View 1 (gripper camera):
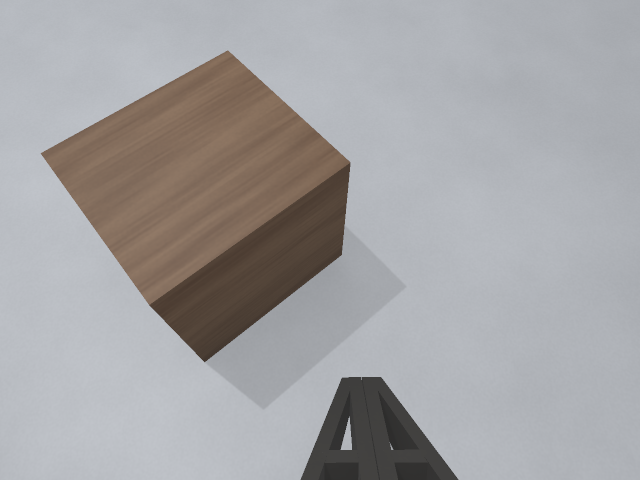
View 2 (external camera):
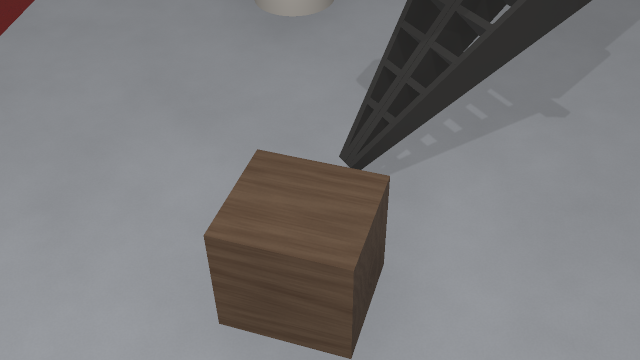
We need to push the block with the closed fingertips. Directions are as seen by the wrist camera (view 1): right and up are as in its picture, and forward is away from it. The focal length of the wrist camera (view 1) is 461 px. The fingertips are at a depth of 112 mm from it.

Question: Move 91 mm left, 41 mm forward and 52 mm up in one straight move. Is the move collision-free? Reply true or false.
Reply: false

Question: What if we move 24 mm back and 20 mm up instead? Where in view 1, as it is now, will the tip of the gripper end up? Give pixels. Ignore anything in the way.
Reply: (372, 319)
